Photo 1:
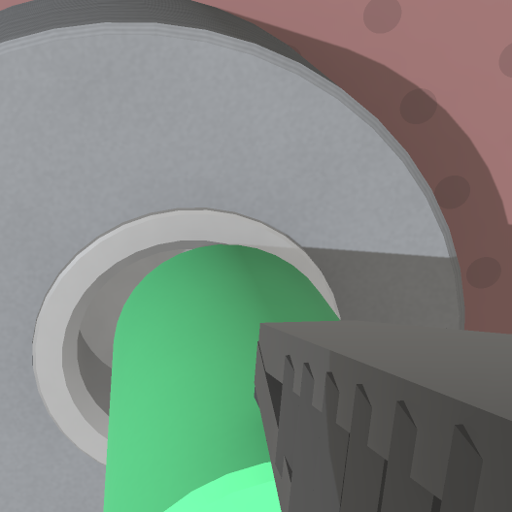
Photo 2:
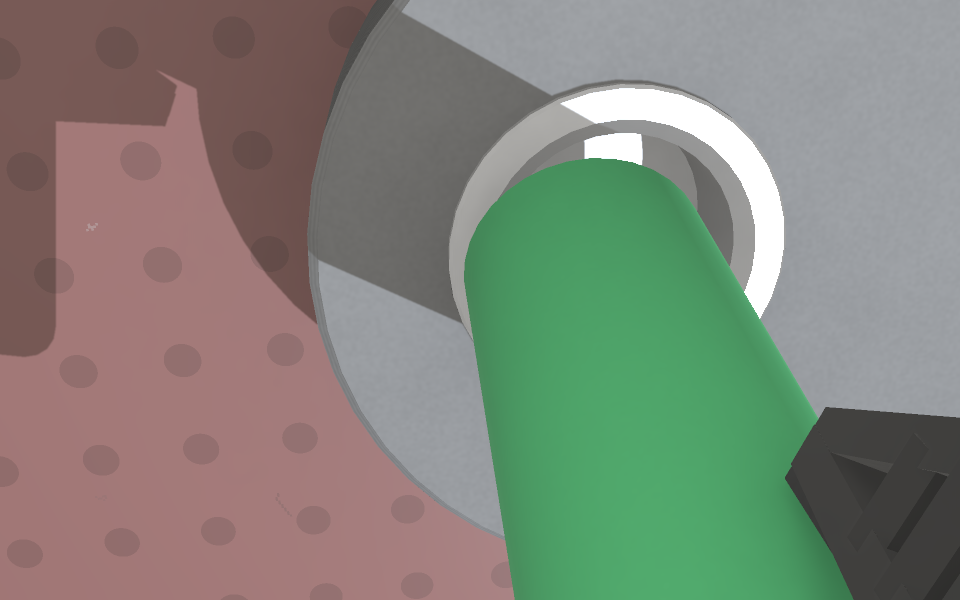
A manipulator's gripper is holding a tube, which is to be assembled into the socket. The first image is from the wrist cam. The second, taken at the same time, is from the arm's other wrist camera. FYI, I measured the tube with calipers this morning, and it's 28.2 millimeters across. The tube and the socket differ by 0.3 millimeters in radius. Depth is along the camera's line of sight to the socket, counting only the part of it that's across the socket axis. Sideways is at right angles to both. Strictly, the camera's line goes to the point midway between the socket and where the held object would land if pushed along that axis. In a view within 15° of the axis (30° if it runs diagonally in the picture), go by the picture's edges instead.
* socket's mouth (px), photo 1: [187, 355]
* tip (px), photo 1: [224, 352]
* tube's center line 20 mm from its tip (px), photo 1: [241, 411]
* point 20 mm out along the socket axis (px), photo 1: [211, 443]
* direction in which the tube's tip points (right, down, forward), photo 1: [0.09, -0.19, 0.98]
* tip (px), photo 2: [585, 269]
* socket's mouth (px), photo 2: [620, 257]
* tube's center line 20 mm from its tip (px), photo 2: [623, 375]
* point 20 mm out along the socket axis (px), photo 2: [664, 324]
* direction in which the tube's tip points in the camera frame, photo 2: [-0.10, -0.55, 0.83]
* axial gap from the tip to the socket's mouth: 0.0029 m
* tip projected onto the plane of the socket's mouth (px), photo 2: [580, 260]
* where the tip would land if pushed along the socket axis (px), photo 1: [220, 341]
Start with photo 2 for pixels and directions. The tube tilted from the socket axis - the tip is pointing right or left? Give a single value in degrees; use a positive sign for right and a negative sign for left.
5
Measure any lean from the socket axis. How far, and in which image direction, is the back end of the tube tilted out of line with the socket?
5° to the left
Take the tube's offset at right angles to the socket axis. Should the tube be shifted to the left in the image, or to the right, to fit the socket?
It should be shifted to the right.
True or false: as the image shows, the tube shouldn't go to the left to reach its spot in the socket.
True
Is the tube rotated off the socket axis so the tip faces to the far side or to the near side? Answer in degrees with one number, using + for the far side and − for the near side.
-10
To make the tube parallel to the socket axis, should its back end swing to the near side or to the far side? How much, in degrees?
near side, 10 degrees
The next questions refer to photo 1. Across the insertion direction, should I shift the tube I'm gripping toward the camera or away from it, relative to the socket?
I should shift it away from the camera.
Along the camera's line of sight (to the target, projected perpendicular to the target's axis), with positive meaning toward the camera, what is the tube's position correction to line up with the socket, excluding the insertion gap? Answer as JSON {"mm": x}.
{"mm": -0.7}
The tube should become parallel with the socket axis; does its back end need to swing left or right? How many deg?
right, 1 degree
